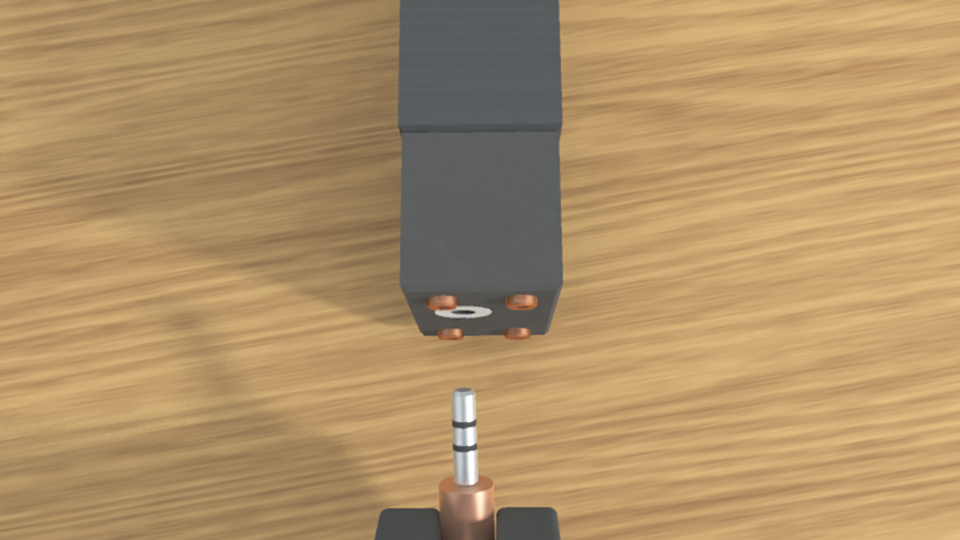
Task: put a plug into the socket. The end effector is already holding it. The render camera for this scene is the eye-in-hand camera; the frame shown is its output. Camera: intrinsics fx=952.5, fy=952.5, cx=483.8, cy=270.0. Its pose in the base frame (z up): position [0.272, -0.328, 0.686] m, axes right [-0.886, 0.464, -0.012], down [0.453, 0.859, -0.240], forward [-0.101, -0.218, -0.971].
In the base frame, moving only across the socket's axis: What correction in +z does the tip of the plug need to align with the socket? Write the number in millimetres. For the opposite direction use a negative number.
-3

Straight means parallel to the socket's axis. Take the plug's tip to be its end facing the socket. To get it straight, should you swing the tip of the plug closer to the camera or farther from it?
farther

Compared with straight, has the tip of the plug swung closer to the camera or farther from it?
closer

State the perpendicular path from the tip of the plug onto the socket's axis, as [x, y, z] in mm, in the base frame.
[0.1, 0.0, -2.9]

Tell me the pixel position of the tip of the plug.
[463, 389]

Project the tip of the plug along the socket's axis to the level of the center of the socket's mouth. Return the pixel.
[463, 308]

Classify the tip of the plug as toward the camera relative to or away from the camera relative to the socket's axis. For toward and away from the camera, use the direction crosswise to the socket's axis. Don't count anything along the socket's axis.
Toward

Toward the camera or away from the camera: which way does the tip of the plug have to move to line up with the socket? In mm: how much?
Away, 3 mm

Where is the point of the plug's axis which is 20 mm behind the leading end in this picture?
[467, 523]

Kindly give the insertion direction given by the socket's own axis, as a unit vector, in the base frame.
[-0.46, -0.89, 0.00]

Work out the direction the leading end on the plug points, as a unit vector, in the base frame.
[-0.41, -0.83, 0.37]

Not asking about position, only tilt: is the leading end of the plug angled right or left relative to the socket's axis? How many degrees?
Left, 2°

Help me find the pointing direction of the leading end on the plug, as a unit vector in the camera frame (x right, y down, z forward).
[-0.03, -0.99, -0.14]

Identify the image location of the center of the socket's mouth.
[463, 312]

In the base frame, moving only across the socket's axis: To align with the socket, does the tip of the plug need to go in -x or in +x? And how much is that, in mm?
0 mm

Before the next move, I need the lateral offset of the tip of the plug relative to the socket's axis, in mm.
3 mm
